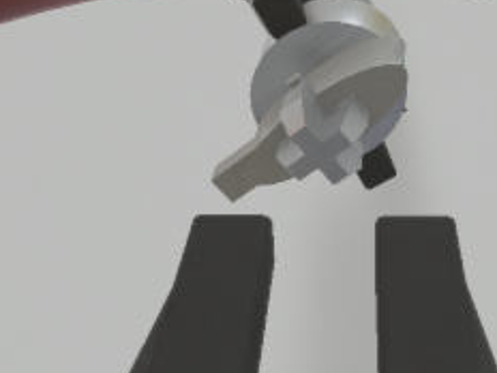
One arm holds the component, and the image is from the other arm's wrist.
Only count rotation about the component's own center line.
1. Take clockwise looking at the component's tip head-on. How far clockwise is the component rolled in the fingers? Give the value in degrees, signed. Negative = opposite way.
-9.8
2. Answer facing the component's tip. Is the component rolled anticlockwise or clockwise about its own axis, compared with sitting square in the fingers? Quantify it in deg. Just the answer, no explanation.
9.8° anticlockwise
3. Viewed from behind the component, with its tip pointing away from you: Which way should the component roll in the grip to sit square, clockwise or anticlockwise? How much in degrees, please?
9.8° anticlockwise
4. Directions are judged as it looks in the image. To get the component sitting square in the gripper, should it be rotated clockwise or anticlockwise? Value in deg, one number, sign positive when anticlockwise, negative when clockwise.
-9.8
